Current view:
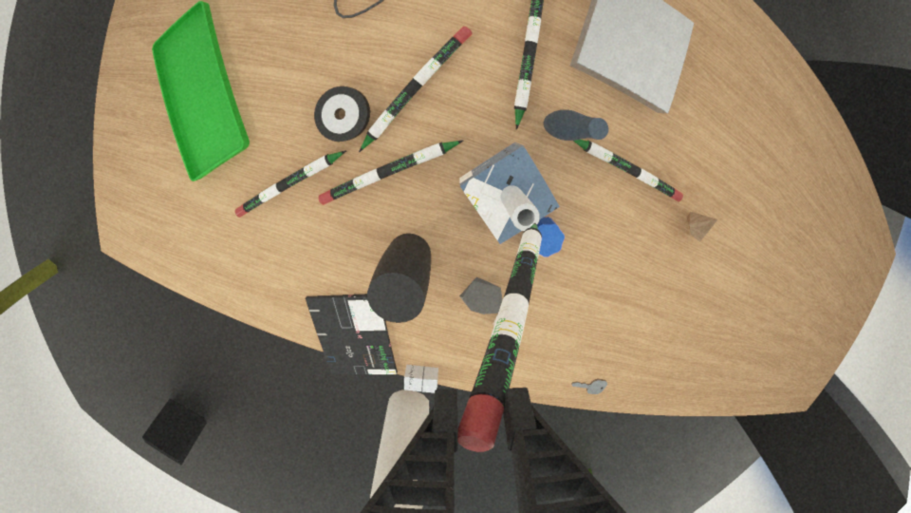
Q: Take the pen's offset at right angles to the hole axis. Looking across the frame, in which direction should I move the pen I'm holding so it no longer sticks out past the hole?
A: To the left.
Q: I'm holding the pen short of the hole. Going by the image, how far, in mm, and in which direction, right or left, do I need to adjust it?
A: 3 mm, left
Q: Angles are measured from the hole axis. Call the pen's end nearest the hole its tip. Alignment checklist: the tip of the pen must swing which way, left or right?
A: left
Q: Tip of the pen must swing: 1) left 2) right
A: 1
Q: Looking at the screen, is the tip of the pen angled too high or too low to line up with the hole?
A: Too high
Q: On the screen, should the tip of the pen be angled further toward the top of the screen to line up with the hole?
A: No
